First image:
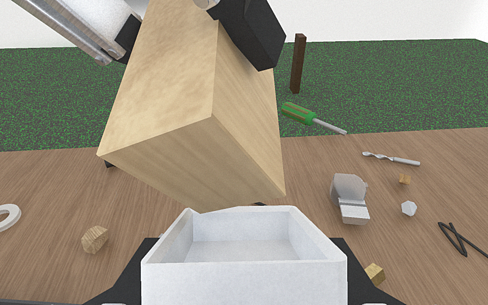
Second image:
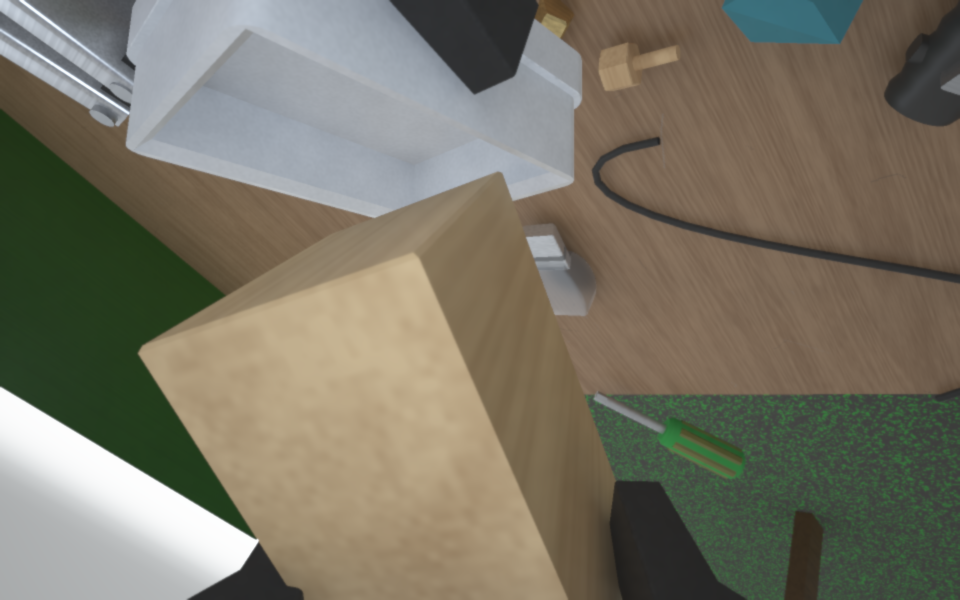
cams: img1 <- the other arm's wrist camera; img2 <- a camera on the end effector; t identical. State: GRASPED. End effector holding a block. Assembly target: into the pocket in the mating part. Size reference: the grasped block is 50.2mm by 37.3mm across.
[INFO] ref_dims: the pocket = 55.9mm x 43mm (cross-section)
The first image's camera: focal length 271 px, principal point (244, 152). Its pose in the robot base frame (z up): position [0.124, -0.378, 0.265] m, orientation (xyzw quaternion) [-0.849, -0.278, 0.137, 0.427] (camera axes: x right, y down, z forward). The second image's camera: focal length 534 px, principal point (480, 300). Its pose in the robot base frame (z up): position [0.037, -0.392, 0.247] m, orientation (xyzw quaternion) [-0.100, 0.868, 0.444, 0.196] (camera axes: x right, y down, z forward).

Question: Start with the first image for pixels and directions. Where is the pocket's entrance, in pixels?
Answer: (242, 225)

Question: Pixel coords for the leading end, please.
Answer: (204, 179)

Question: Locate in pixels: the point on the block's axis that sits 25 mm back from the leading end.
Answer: (208, 119)

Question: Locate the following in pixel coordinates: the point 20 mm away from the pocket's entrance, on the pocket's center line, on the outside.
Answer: (241, 167)

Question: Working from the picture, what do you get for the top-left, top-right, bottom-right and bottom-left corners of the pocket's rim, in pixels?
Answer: (192, 208), (288, 206), (332, 255), (156, 259)

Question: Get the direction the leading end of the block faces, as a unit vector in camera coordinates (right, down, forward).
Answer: [0.01, 0.83, -0.55]

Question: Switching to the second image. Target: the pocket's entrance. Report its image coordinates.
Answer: (362, 166)

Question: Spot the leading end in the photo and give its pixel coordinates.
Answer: (357, 240)

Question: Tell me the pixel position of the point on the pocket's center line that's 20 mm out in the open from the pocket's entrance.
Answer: (355, 276)

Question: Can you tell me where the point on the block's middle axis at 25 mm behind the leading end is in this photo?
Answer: (424, 382)

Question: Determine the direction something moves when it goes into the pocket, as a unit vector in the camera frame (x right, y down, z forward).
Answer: [0.03, -0.99, 0.14]

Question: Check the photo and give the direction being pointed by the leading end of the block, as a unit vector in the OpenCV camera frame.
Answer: [-0.36, -0.89, -0.29]

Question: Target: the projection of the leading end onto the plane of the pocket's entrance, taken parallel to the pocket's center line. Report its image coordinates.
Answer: (364, 131)

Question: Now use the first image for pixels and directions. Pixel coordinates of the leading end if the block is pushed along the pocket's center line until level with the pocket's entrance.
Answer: (204, 232)

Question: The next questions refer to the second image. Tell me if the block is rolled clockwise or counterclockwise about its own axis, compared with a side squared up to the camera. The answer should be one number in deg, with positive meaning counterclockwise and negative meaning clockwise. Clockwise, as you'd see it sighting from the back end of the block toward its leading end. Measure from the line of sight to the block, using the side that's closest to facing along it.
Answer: 28

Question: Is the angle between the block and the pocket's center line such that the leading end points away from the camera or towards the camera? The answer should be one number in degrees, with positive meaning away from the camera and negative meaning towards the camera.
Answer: -21

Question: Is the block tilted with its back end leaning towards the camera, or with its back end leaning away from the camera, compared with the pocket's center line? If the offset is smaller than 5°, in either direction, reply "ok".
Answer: away

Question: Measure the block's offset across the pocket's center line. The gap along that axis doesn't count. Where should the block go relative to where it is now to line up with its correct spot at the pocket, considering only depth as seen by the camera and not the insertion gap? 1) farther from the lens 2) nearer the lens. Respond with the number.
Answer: 1

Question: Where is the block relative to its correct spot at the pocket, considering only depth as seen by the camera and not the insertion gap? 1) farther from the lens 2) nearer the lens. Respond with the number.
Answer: 2

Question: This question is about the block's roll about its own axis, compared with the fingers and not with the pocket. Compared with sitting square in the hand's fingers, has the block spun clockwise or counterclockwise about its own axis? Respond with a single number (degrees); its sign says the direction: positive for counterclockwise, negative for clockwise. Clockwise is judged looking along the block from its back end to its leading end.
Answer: 11

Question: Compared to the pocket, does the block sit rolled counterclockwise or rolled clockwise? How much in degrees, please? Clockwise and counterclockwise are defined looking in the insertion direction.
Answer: 28° clockwise

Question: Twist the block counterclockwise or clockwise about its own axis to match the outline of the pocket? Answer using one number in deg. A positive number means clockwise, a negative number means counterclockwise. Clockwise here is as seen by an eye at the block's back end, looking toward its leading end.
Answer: -28

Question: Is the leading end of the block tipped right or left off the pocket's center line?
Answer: left

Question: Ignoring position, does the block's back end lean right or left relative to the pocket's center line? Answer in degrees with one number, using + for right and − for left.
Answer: 28

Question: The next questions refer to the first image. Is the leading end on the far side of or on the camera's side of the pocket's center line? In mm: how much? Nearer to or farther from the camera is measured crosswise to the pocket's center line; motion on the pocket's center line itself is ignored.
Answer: 7 mm to the camera's side

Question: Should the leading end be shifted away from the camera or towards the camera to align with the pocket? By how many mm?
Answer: 7 mm away

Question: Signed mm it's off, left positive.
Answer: 12 mm

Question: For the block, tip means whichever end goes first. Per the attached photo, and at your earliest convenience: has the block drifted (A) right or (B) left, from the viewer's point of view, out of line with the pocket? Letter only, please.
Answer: B
